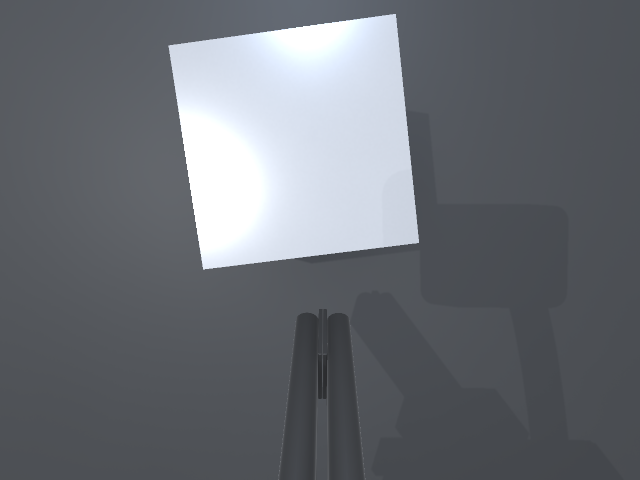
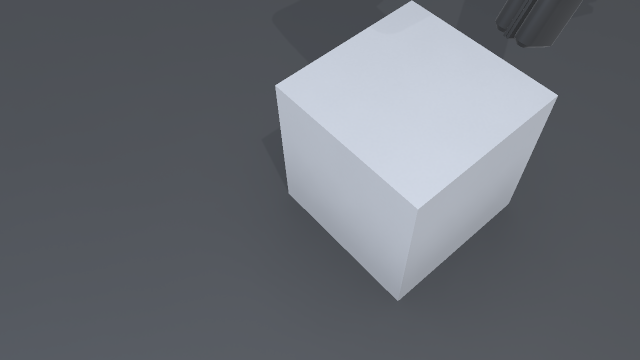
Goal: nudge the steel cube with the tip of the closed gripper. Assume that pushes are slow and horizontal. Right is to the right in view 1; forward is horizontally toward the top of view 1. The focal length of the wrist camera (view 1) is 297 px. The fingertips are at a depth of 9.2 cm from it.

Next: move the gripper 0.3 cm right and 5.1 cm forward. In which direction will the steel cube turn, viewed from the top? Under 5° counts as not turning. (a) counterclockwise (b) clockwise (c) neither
a

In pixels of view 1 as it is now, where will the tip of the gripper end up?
(333, 164)
